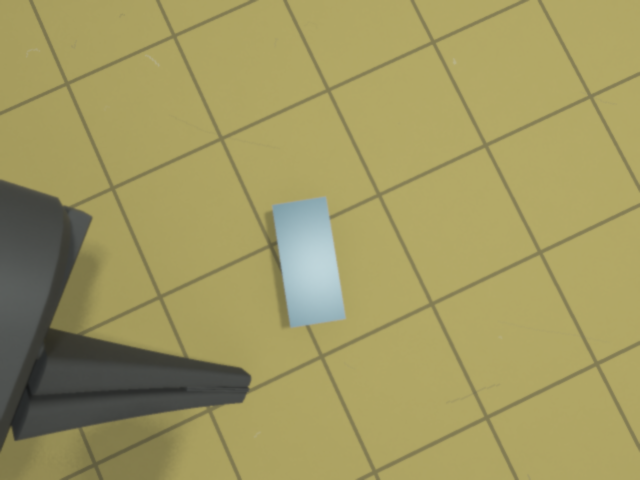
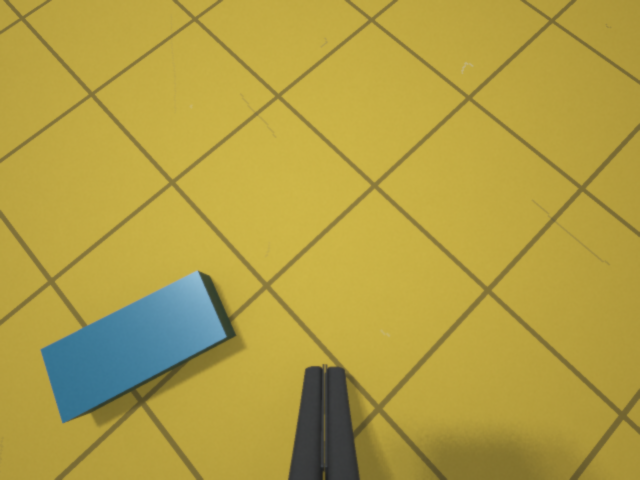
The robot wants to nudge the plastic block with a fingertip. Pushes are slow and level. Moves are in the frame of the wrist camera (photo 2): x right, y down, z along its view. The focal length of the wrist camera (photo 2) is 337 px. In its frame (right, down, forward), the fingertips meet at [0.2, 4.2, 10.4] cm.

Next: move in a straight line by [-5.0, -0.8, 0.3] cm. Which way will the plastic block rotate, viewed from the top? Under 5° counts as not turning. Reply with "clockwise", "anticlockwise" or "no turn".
anticlockwise

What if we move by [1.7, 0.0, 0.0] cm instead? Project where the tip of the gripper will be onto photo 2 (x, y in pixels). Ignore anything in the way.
[378, 374]

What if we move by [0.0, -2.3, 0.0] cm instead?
[324, 299]

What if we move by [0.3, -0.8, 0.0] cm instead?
[333, 350]

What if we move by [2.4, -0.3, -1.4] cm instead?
[414, 386]
